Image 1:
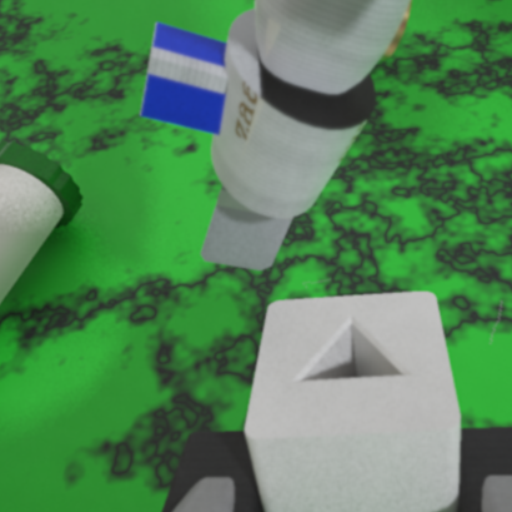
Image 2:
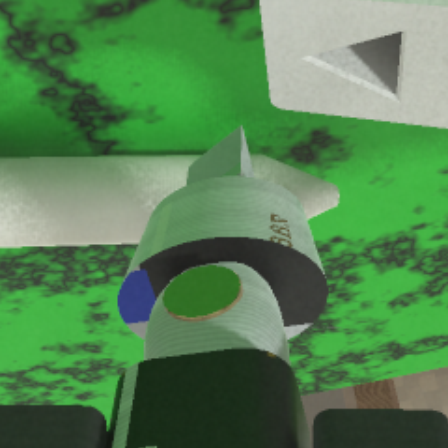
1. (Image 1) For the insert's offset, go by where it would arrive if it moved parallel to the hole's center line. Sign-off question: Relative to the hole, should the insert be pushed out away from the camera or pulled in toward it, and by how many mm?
In toward the camera, 19.0 mm
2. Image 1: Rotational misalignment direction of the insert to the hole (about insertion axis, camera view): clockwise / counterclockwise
counterclockwise
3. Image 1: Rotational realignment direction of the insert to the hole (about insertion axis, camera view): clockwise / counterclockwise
clockwise
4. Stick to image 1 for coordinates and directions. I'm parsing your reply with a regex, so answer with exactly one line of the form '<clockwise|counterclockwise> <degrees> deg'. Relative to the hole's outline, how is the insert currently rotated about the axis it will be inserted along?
counterclockwise 10 deg
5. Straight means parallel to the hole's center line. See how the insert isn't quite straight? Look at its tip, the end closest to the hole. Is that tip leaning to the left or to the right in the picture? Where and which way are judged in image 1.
Left
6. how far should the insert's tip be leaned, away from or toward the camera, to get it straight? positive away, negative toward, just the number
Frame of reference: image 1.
-18°
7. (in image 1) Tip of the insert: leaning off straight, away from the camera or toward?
Away
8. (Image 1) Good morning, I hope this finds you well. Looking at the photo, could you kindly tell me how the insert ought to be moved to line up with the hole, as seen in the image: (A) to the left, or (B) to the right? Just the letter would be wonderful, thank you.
B
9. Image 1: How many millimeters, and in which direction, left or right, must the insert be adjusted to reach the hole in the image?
12.2 mm, right
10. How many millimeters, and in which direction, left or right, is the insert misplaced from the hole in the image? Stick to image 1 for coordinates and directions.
12.2 mm, left
